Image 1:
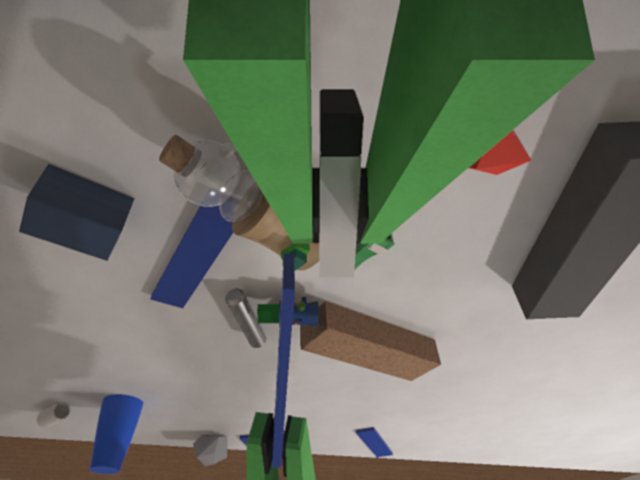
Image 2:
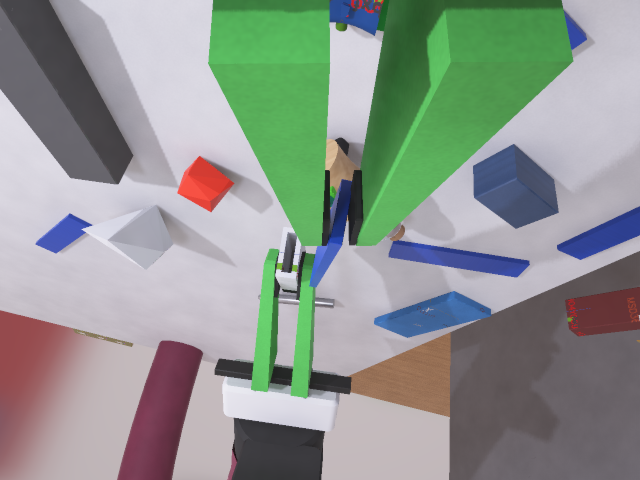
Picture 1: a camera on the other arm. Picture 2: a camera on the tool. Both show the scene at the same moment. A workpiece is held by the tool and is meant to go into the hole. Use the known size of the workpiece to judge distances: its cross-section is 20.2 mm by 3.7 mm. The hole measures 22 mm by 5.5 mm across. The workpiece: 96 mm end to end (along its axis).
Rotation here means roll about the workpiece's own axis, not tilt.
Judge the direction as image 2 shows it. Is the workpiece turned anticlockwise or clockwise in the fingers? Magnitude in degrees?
11° clockwise
